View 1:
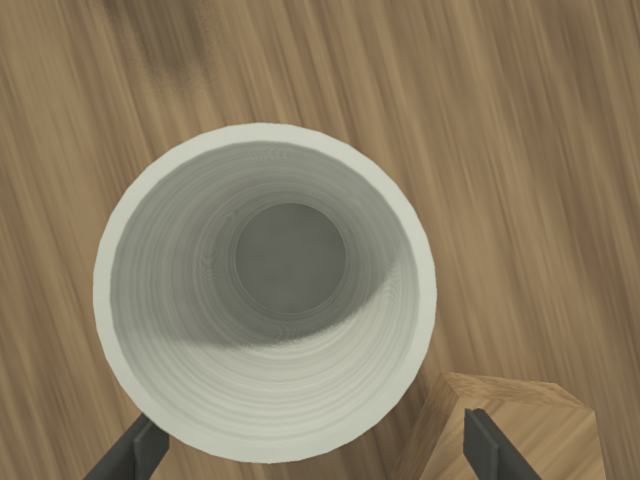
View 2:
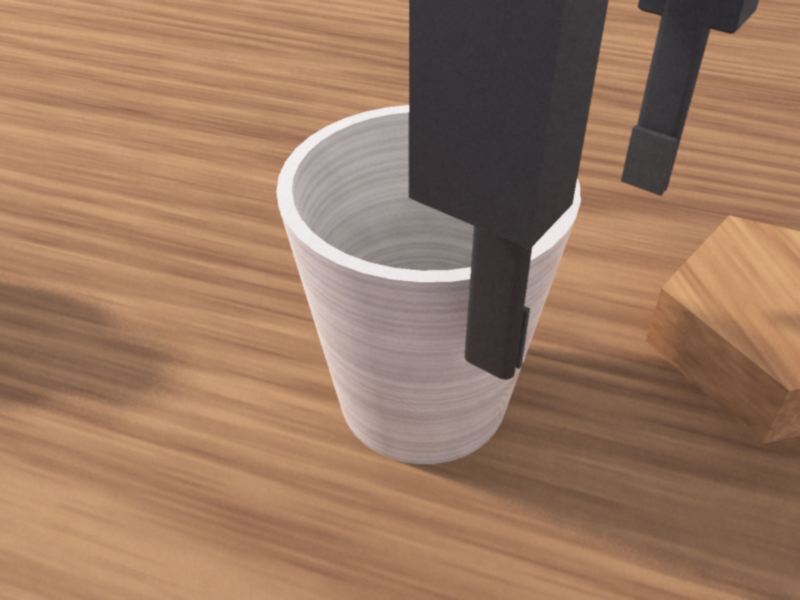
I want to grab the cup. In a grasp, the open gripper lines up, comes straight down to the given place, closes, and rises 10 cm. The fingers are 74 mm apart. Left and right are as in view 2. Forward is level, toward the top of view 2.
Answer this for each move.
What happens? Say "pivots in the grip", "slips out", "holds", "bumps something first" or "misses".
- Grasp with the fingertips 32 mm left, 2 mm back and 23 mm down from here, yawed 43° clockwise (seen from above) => holds
